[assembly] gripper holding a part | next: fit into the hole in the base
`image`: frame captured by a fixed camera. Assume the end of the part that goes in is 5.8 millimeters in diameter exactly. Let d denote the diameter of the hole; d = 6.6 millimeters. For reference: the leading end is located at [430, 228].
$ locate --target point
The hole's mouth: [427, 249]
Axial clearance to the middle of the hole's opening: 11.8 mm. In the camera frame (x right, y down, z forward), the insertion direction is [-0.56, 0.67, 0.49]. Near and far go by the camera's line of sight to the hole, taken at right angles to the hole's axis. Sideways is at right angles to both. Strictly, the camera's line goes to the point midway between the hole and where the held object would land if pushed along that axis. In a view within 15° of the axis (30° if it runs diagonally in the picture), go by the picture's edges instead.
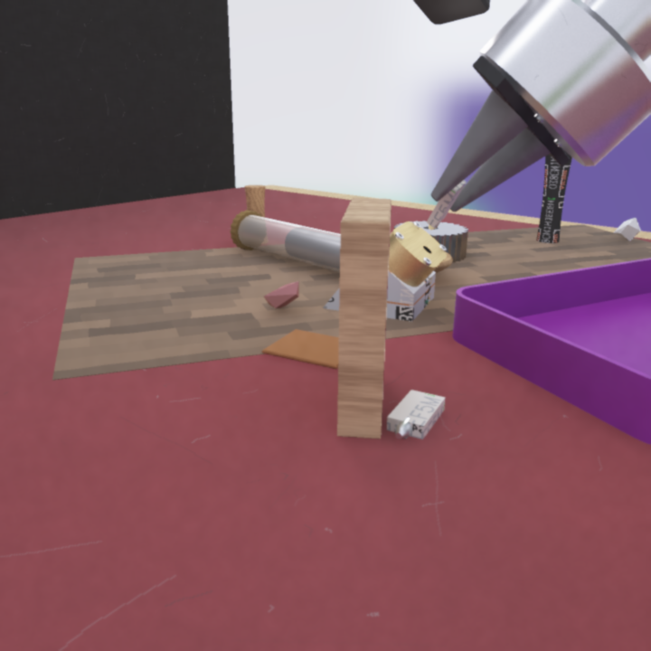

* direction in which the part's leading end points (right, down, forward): [-0.32, 0.63, 0.71]
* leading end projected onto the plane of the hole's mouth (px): [417, 243]
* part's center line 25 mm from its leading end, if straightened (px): [460, 194]
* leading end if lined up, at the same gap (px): [440, 234]
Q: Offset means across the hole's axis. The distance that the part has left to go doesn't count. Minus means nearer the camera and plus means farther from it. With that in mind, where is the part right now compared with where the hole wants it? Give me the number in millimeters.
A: -3.7 mm
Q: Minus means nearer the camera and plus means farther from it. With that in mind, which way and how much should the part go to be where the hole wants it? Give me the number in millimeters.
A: +3.7 mm
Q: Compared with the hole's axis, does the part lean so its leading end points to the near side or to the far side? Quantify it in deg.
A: far side, 17°
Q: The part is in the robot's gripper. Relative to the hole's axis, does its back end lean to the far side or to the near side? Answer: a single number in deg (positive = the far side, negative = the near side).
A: -17
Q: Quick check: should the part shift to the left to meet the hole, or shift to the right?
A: It should shift to the right.
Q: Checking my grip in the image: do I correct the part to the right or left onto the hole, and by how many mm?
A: Right, 6.6 mm
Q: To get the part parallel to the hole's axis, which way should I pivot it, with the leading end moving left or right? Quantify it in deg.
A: left, 9°
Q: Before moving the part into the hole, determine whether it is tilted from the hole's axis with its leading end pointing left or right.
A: right
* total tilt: 19°
